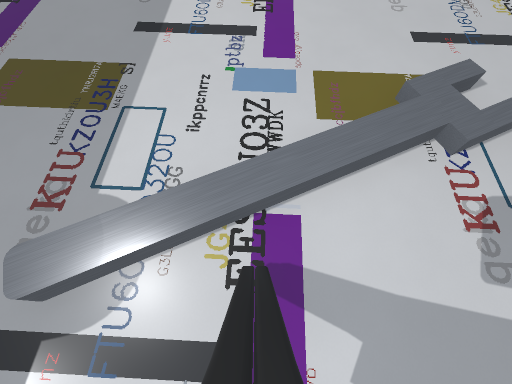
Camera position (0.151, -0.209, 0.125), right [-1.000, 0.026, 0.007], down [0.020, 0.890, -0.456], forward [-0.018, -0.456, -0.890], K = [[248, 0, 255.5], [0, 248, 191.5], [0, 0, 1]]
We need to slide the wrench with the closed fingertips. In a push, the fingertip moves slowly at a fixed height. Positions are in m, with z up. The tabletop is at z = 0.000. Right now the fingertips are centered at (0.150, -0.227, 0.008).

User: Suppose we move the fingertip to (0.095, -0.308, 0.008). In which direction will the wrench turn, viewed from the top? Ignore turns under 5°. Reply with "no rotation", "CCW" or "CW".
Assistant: no rotation
